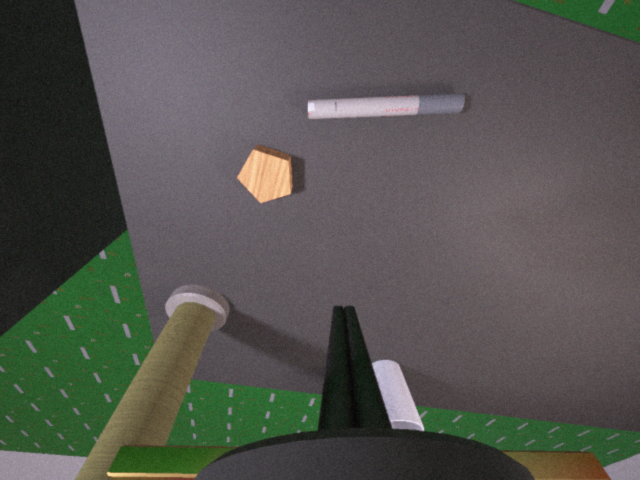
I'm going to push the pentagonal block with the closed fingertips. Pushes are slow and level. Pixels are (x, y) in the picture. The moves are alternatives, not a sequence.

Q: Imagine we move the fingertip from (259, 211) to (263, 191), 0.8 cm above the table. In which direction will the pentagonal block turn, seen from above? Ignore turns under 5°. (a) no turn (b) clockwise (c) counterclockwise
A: a

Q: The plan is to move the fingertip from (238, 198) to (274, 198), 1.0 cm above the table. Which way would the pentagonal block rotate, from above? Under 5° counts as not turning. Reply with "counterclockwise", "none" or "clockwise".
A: counterclockwise

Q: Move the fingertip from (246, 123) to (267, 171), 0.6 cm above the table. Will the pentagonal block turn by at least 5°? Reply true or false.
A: false

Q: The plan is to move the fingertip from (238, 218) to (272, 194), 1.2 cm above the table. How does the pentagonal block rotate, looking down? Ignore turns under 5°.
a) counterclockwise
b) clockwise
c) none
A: a

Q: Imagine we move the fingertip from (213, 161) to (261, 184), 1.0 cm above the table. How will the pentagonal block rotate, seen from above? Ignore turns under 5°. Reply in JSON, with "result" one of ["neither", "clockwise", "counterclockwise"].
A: {"result": "counterclockwise"}

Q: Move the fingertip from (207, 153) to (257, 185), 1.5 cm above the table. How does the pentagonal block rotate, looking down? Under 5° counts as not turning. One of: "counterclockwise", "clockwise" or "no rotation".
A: counterclockwise

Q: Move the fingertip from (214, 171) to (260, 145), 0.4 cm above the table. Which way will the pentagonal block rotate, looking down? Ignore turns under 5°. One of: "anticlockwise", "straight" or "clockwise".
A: clockwise

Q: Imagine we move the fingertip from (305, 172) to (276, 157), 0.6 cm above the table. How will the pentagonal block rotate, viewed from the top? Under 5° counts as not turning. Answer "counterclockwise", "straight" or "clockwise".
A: counterclockwise

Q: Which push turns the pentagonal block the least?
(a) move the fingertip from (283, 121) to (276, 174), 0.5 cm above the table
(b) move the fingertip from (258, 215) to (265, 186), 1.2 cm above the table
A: (b)

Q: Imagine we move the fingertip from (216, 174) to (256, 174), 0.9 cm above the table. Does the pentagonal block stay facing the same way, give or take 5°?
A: Yes
